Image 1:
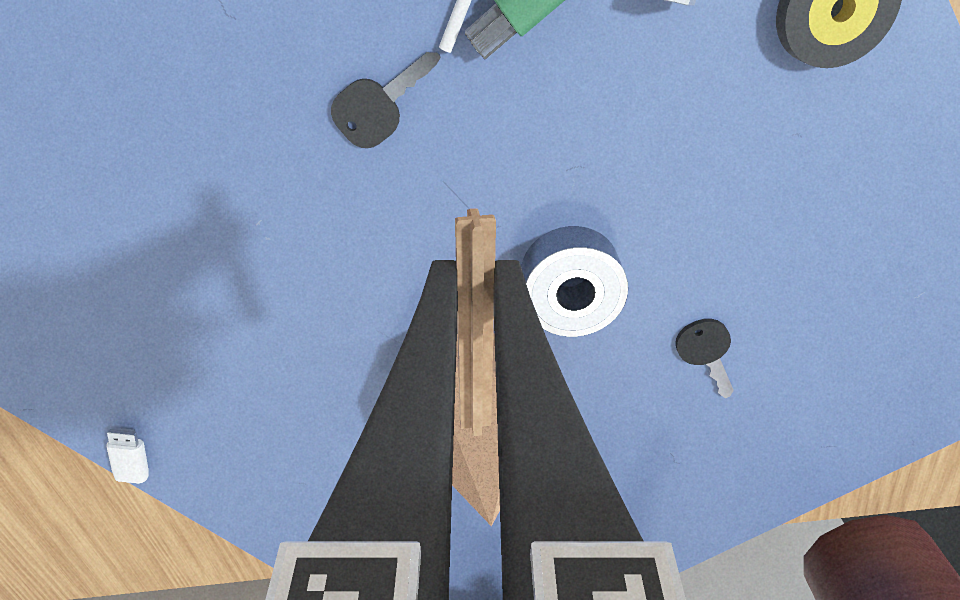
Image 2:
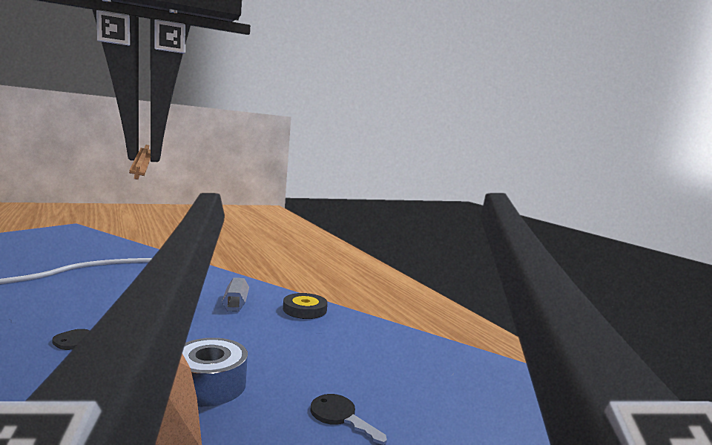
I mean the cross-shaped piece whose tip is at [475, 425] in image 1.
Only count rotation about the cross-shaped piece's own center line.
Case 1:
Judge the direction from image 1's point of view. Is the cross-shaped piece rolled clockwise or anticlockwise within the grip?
anticlockwise
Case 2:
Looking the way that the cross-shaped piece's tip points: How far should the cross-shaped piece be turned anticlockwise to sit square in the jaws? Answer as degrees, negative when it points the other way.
-8
